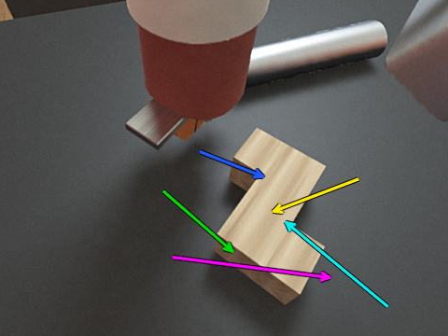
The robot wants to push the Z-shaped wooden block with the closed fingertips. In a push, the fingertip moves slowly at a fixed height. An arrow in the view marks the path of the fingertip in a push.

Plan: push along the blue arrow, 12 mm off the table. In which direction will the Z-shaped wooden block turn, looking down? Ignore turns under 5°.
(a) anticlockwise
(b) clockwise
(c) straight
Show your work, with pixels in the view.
The push goes from [200, 152] to [262, 176].
In the view, it goes mostly right.
The center of mass is at [269, 208].
The push's line passes above the center of mass.
Pushing right, above the center of mass, turns it clockwise.
Answer: b
